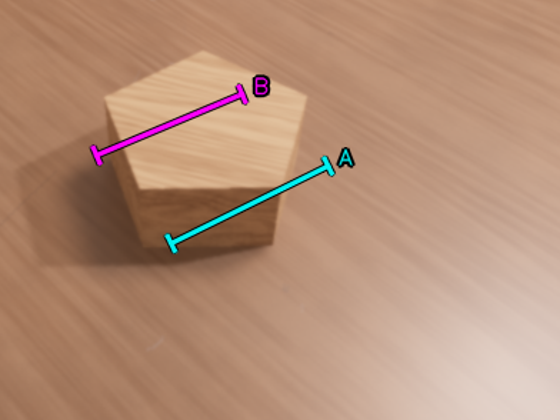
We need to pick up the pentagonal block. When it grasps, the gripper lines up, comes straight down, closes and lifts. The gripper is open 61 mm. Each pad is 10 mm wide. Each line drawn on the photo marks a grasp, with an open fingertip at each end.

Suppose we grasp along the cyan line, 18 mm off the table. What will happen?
It slips out as the fingers close.
